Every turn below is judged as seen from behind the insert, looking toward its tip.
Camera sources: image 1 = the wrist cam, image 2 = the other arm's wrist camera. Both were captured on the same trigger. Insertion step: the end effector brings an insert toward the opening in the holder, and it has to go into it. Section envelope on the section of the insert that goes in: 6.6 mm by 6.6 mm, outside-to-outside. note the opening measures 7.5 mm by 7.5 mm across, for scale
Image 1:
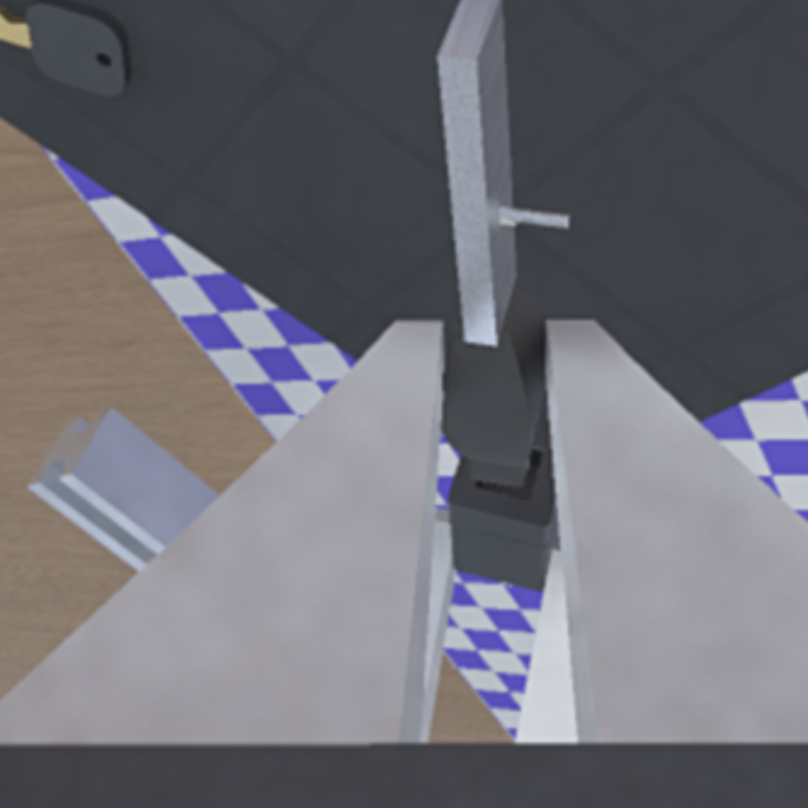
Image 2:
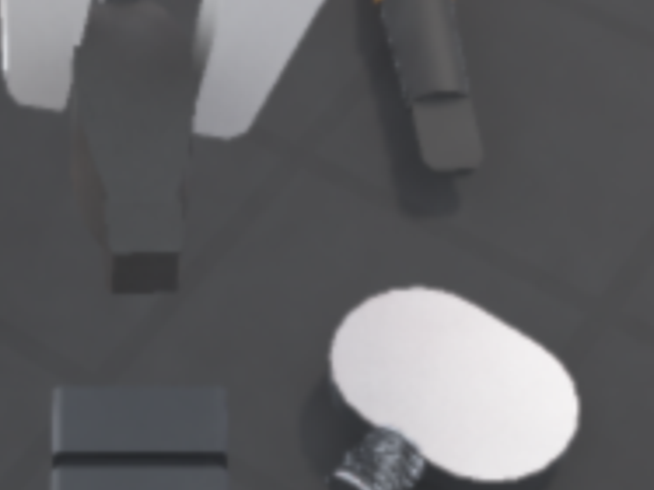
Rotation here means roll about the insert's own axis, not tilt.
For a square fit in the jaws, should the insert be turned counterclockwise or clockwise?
Counterclockwise
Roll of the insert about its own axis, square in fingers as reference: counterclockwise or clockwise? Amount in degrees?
13.0° clockwise
